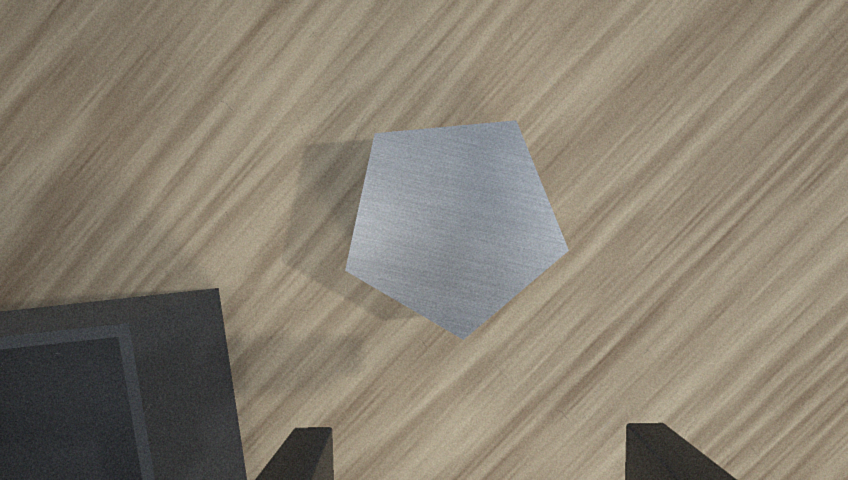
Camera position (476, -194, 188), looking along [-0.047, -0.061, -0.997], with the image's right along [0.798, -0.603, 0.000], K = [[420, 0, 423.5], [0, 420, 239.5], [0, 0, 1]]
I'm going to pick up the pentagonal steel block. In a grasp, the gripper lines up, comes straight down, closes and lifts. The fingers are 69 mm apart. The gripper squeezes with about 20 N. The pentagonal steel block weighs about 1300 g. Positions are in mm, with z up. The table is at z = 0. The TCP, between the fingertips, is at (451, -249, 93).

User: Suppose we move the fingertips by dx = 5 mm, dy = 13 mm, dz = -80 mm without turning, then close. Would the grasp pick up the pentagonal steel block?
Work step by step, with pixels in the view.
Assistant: Open fingertips: (364, 315) and (528, 313)
Their height above the table: 14 mm
Way in: clear.
The fingers overlap it by 24 mm from their tips.
They meet a corner or a slope.
That's too steep for friction to hold.
Answer: No.
